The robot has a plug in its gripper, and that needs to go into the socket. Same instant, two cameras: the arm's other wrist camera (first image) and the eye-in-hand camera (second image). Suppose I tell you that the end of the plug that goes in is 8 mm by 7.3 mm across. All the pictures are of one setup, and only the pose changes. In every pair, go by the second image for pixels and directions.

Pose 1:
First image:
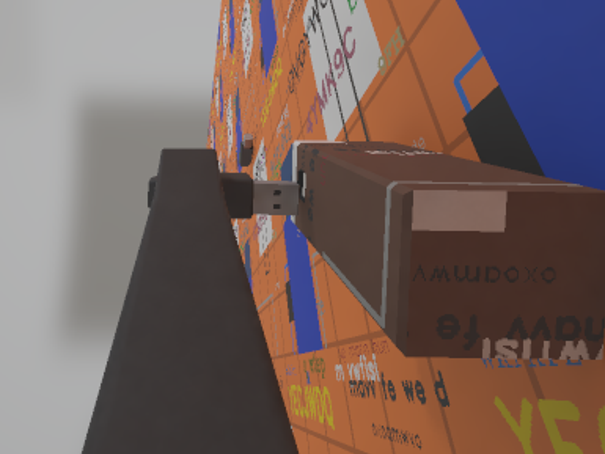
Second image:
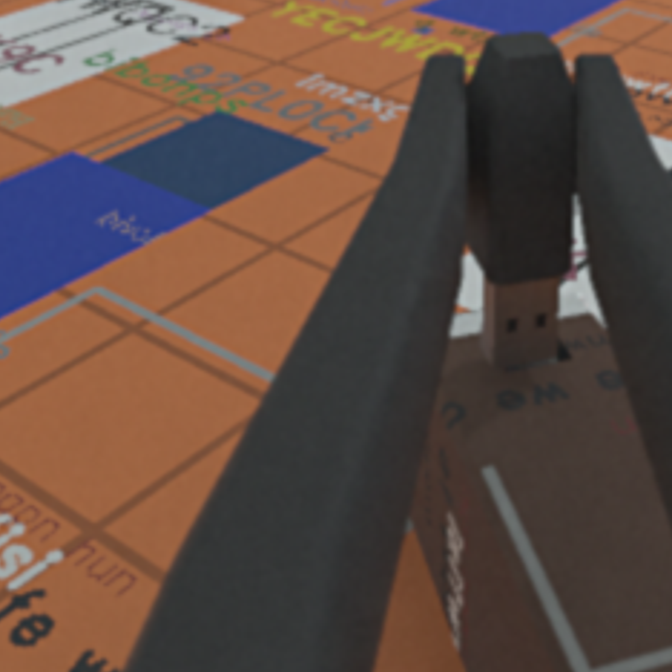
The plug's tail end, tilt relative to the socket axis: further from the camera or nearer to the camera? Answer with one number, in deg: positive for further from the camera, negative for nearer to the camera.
0
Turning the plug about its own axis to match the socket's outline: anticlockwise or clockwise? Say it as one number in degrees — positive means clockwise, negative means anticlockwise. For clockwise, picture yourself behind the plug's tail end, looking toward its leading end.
0
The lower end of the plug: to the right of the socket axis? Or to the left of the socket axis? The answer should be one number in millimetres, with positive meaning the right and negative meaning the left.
-2
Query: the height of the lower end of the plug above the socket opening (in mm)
2 mm

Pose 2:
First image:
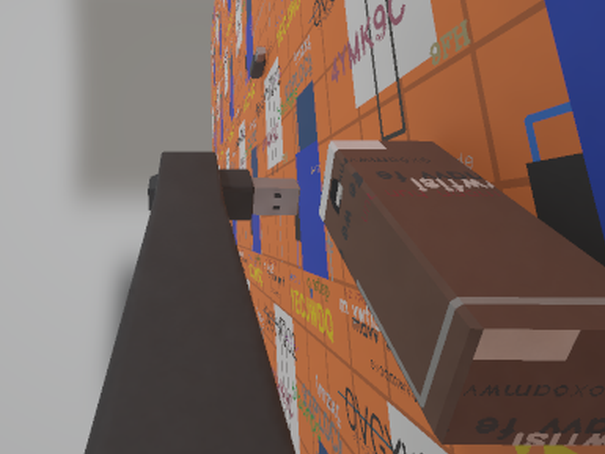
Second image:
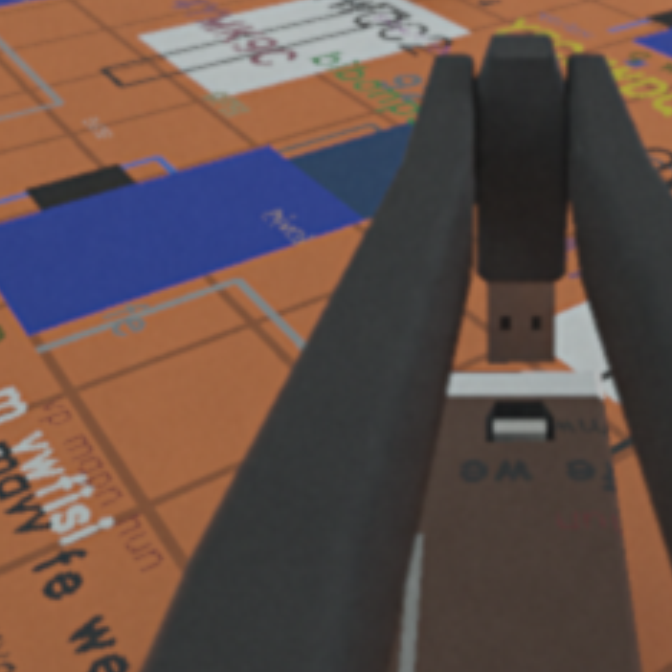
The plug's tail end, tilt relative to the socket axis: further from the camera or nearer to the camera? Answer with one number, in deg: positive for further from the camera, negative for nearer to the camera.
0
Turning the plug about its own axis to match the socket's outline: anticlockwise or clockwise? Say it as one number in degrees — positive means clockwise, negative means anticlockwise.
0
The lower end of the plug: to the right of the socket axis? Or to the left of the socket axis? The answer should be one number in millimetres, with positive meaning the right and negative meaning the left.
0
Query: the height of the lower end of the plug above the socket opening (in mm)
11 mm

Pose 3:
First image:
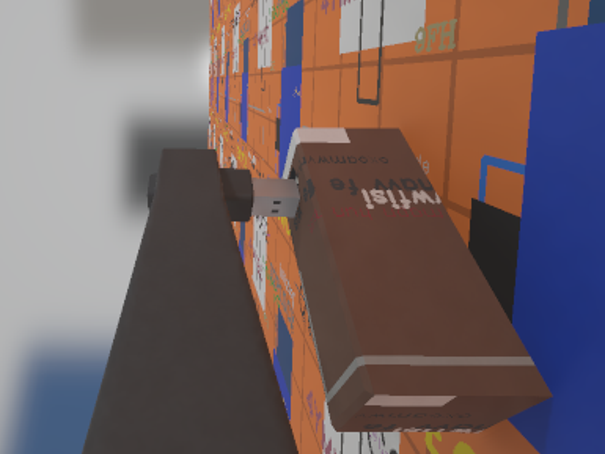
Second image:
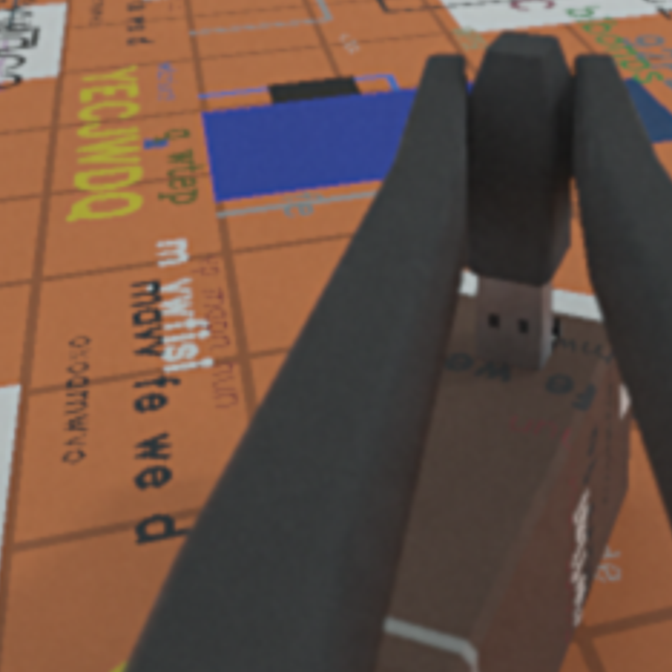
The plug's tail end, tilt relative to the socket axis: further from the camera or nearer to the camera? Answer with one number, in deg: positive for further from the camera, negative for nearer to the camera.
1
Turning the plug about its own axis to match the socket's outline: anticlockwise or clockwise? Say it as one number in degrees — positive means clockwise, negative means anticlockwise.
2
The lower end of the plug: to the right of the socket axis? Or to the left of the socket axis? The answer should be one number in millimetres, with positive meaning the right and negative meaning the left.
-1
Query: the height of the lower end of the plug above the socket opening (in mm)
0 mm

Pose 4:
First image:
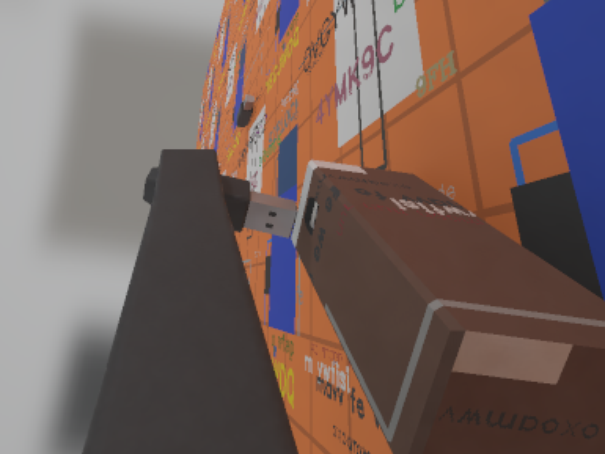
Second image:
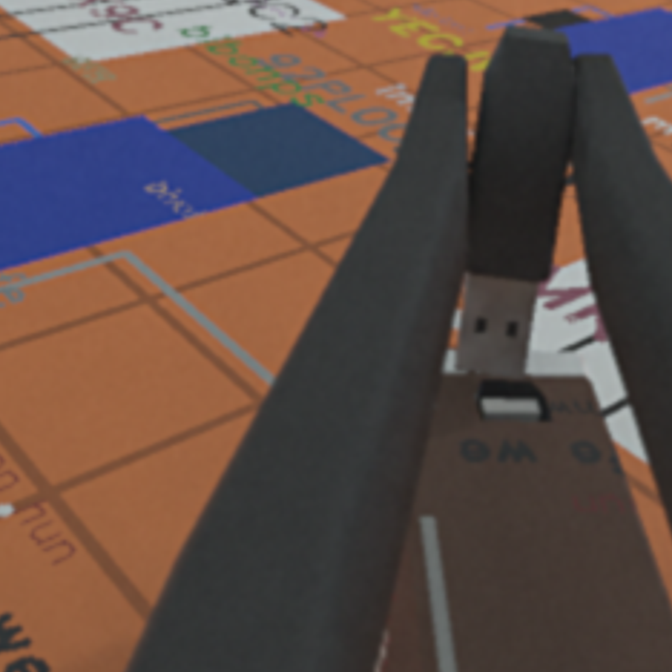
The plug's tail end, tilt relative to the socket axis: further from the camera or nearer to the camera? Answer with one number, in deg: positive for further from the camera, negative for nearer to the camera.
9
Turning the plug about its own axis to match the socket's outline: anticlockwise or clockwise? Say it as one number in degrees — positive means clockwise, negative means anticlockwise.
-8
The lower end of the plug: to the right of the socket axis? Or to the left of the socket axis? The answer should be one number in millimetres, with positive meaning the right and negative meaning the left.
-3
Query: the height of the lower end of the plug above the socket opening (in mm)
3 mm

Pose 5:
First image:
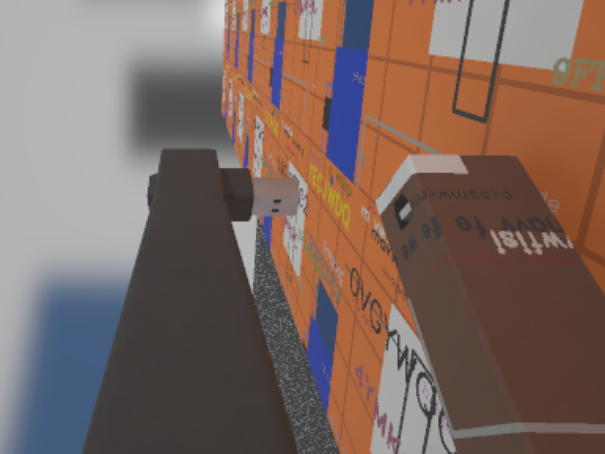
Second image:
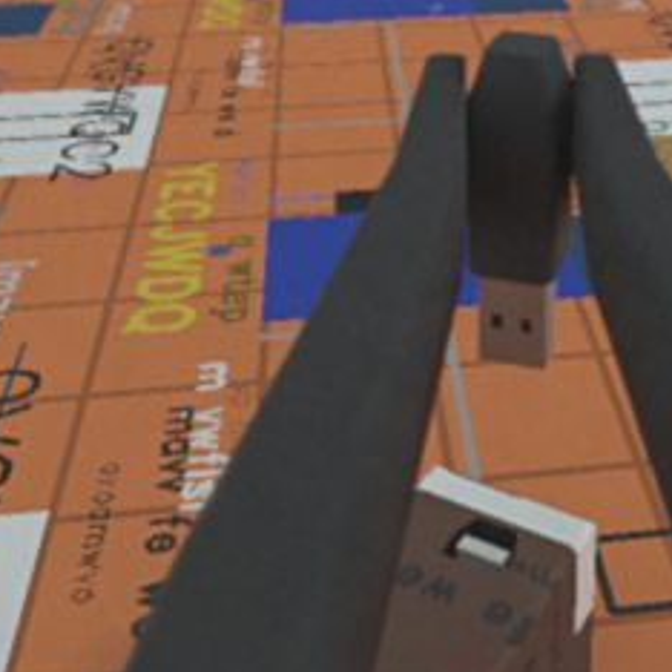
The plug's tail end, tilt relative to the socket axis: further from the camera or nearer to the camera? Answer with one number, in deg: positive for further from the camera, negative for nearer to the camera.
1
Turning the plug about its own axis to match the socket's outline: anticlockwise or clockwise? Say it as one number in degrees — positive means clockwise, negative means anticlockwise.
11
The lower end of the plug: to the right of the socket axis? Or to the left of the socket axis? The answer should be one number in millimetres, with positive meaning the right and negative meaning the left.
4
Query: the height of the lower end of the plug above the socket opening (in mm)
29 mm

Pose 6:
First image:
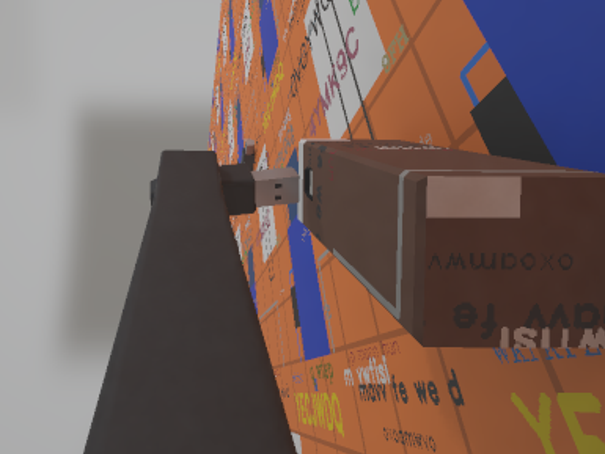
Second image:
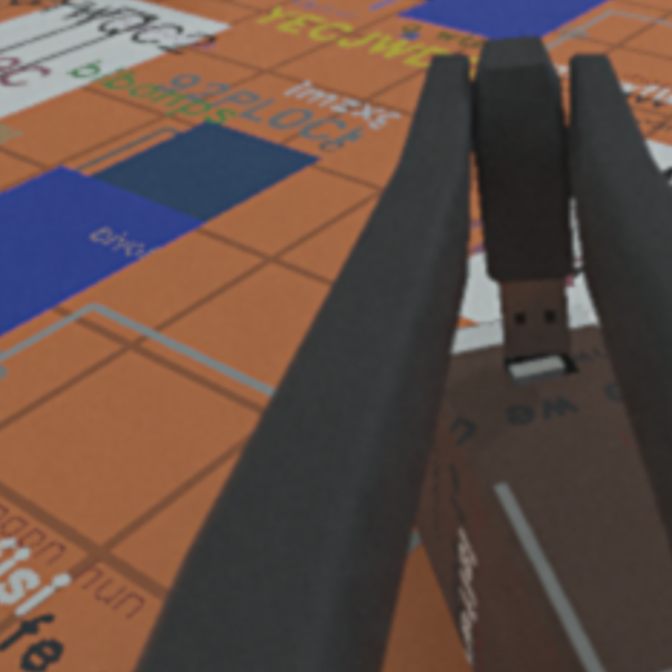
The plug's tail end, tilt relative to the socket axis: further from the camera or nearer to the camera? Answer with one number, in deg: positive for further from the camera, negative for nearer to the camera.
-5
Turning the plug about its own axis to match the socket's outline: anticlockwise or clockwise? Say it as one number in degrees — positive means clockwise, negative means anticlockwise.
-19
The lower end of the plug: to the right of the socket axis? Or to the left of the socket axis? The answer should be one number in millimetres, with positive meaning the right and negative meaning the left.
0
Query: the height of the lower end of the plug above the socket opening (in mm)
4 mm
